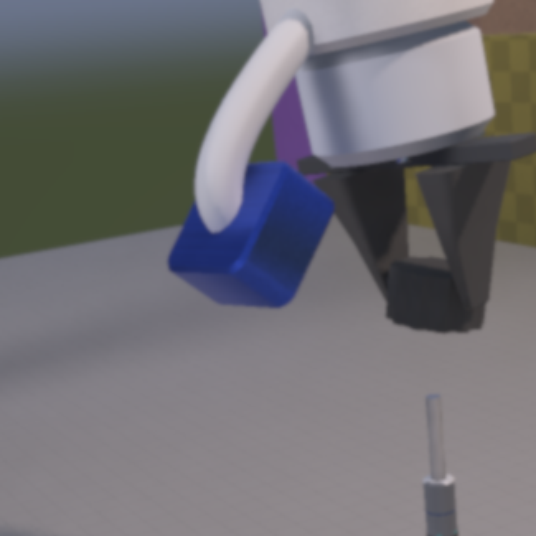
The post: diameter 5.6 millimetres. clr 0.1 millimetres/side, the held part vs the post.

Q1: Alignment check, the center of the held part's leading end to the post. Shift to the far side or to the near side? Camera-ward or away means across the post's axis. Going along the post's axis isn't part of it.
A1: far side

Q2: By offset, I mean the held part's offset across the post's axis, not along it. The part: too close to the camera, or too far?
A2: Too close

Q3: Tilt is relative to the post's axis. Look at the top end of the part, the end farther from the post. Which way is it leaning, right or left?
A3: Right

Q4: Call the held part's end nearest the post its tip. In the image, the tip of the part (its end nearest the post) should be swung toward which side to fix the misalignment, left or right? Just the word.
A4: right

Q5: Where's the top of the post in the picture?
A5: [432, 396]

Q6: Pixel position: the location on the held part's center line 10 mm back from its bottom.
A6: [437, 292]

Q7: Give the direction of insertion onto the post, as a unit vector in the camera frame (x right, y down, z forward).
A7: [0.09, 0.94, 0.33]

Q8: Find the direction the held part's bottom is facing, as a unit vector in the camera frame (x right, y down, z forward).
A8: [-0.08, 0.94, 0.34]

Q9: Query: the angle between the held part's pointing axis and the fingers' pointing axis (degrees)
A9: 17 deg

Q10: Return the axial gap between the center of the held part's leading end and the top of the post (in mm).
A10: 30 mm

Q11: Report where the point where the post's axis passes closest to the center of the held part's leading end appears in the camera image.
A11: [427, 317]
